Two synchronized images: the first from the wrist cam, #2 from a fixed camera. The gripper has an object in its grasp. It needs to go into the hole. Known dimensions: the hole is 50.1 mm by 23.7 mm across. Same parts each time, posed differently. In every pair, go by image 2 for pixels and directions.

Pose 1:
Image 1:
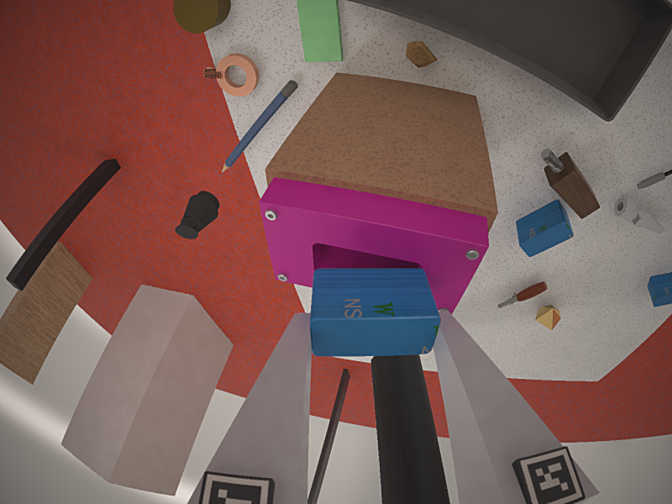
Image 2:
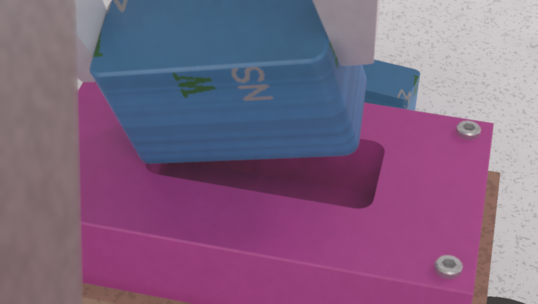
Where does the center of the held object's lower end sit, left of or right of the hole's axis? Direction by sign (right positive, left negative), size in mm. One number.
-3.3
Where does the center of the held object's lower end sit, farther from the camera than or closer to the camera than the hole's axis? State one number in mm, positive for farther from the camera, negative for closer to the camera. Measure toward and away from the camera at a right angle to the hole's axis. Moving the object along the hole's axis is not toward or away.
1.6
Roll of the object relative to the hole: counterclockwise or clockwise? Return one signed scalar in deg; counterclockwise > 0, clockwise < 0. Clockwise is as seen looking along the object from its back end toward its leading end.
2
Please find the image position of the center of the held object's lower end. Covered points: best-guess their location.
[253, 119]
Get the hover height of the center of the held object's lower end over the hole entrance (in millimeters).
9.0 mm

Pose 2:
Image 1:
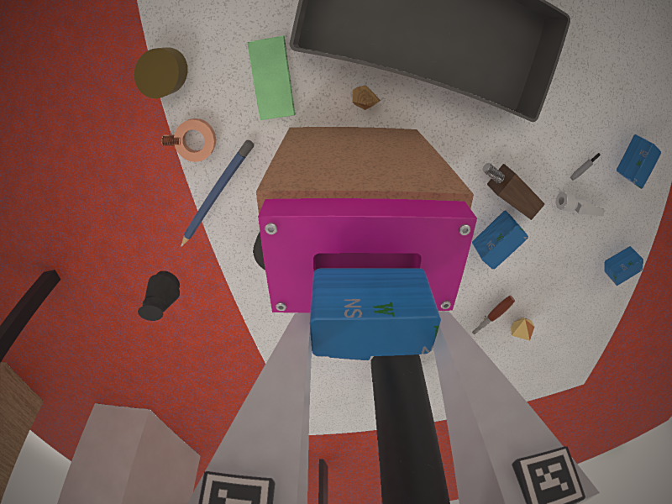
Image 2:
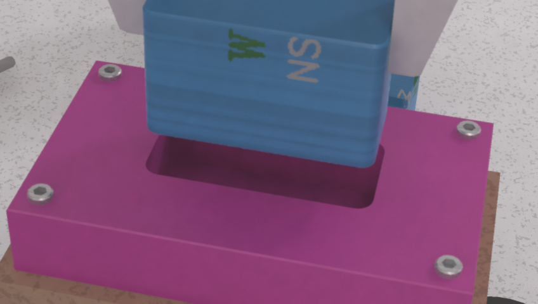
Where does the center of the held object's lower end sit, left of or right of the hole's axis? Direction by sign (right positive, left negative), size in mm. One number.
0.0
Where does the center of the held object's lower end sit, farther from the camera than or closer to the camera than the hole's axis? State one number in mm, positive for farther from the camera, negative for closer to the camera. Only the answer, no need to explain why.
0.0
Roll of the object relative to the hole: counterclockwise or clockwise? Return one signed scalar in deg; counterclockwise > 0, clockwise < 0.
0
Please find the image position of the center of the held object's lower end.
[268, 120]
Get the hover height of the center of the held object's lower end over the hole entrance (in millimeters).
10.1 mm

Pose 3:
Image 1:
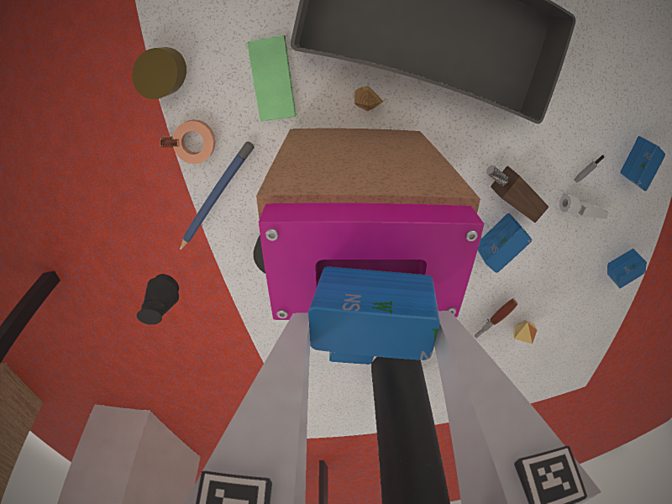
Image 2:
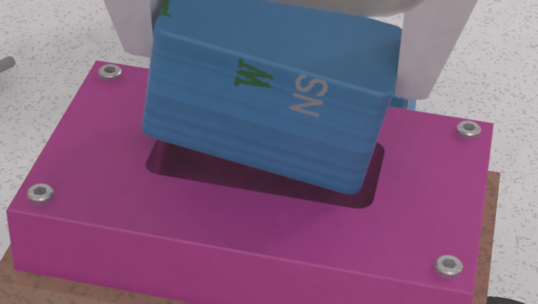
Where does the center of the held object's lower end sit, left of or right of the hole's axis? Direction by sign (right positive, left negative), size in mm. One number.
-1.7
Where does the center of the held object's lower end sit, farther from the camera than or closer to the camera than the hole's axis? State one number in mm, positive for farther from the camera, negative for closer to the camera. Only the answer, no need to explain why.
2.7
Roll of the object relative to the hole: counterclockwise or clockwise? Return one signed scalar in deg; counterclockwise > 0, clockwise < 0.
0
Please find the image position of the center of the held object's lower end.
[259, 132]
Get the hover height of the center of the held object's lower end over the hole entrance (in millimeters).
4.8 mm

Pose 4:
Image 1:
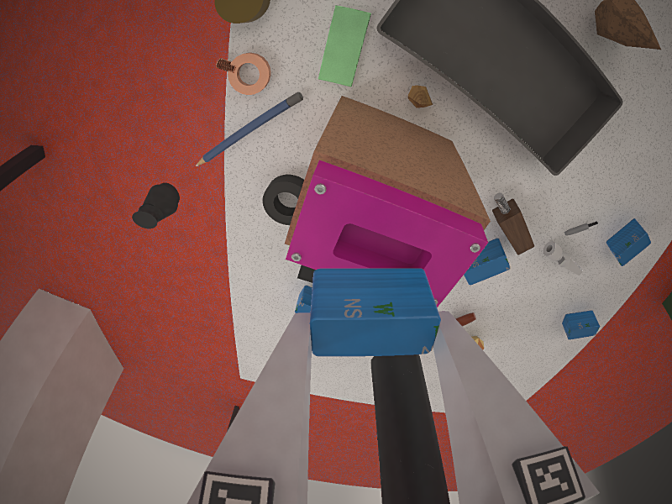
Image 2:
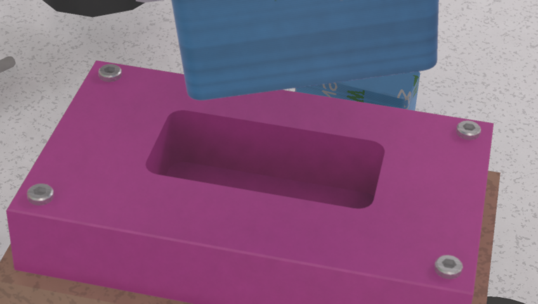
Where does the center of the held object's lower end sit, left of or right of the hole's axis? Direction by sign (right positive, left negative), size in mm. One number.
7.1
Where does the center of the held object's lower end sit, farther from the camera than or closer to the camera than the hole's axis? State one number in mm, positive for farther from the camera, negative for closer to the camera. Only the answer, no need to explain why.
-5.7
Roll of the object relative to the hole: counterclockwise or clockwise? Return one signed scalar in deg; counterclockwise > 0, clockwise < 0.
19
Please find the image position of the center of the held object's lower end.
[306, 50]
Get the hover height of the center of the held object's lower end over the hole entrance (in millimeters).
32.5 mm
